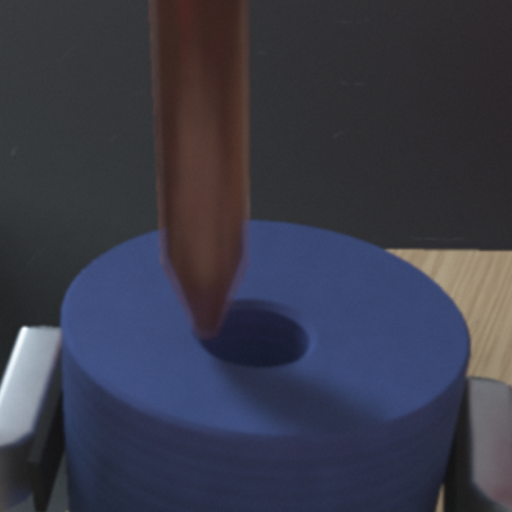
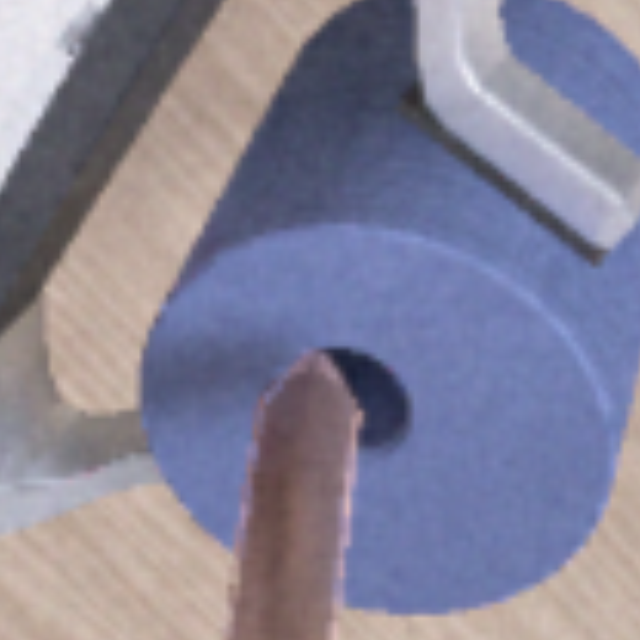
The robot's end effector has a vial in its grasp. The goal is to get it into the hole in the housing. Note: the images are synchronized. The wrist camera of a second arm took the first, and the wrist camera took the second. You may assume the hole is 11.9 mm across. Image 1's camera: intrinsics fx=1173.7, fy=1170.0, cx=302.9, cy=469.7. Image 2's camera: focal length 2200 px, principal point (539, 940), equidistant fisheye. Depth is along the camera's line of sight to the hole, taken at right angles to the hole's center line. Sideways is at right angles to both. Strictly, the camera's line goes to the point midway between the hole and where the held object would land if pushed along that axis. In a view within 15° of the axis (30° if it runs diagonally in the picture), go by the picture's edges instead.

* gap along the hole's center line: 2.0 mm

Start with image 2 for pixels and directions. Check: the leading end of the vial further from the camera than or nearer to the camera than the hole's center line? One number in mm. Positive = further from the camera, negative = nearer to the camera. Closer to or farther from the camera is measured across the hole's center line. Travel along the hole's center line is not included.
-5.6

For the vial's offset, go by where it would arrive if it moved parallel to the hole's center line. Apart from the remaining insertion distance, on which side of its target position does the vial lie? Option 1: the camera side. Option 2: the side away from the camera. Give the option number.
1
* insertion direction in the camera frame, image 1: [-0.10, 0.77, 0.63]
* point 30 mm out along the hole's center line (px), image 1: (278, 51)
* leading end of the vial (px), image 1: (207, 334)
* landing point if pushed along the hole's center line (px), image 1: (206, 351)
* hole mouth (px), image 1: (255, 331)

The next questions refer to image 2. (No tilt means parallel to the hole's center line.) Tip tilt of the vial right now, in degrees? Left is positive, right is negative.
+9°
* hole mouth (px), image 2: (340, 405)
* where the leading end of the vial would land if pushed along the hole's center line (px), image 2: (320, 345)
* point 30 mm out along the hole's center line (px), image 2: (253, 632)

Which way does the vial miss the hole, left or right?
left

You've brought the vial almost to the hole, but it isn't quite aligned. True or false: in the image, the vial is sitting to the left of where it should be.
True
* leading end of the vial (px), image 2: (315, 359)
